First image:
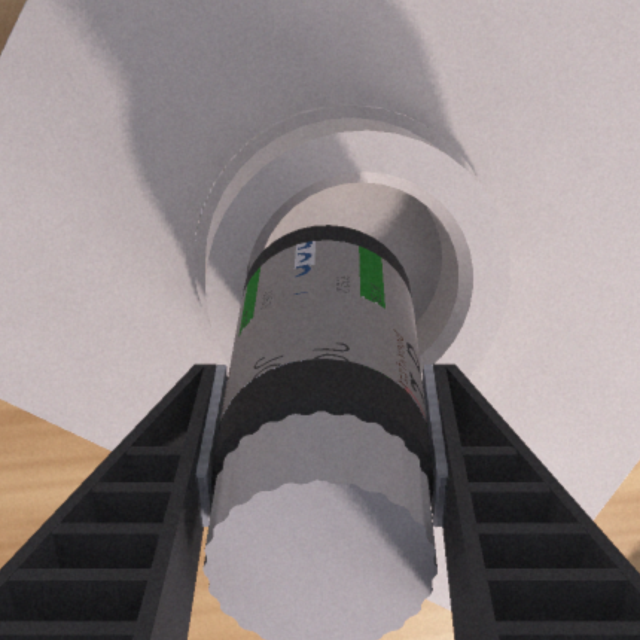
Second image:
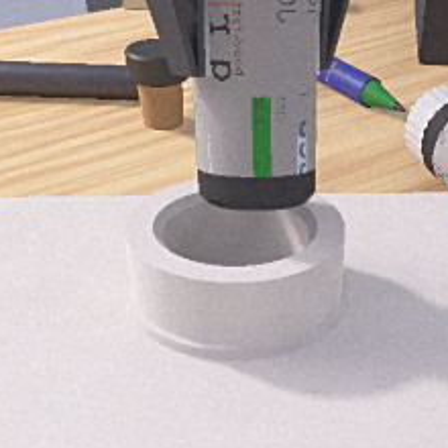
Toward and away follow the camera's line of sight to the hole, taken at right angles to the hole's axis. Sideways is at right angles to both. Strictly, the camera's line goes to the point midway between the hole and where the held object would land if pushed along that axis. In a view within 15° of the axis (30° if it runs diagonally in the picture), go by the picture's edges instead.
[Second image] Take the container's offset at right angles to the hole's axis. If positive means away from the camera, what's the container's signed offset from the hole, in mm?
+3 mm
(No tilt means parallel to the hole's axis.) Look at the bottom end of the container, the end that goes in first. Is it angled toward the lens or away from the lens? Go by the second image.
toward
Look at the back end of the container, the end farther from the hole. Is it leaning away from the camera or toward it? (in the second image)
Away
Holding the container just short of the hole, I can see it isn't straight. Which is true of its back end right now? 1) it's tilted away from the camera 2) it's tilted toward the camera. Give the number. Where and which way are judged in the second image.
1
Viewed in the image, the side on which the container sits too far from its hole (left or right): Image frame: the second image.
Right
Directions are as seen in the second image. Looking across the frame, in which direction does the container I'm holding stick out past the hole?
To the right.
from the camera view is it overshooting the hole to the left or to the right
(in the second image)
to the right
